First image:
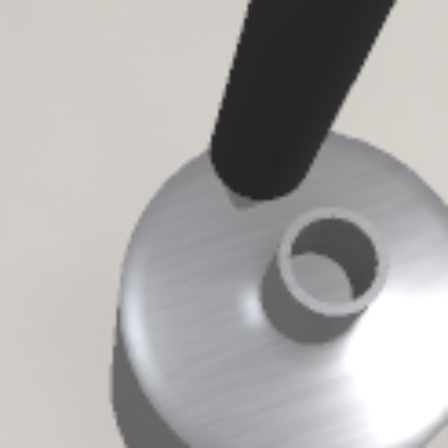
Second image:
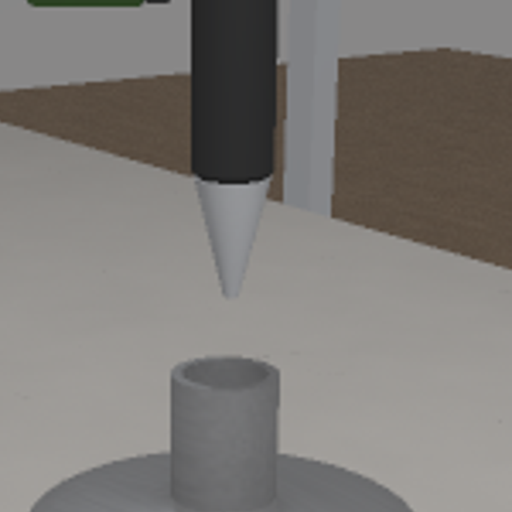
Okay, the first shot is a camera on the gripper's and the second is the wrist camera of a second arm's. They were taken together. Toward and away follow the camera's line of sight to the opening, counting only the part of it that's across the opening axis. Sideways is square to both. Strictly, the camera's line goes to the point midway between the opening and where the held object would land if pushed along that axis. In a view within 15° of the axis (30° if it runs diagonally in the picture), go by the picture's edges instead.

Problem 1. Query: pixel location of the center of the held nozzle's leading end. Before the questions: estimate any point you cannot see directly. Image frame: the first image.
(240, 202)
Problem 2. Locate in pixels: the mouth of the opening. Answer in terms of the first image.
(334, 260)
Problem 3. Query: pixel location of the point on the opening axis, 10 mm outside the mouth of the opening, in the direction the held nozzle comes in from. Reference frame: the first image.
(348, 239)
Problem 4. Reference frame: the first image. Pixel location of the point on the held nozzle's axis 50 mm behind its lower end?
(303, 42)
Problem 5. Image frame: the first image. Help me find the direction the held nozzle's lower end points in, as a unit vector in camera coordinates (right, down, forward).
[-0.01, 0.22, 0.98]
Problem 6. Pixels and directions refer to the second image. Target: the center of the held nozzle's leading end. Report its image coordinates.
(230, 296)
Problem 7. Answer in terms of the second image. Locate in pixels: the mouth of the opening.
(225, 373)
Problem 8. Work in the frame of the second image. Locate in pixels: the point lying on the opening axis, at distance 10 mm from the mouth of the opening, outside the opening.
(226, 306)
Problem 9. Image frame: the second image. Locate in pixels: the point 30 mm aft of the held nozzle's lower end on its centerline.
(233, 94)
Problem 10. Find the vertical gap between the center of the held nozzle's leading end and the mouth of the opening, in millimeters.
7 mm
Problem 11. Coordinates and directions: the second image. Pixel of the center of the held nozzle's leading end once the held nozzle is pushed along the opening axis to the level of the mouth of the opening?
(230, 342)
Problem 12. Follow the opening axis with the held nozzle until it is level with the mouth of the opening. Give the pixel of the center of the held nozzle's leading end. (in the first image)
(234, 218)
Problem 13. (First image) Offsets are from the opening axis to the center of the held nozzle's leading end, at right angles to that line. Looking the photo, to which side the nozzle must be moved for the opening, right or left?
Right
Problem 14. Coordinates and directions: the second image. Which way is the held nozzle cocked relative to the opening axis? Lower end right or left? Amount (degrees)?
0 deg
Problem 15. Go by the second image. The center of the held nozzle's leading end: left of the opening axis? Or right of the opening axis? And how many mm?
right, 1 mm
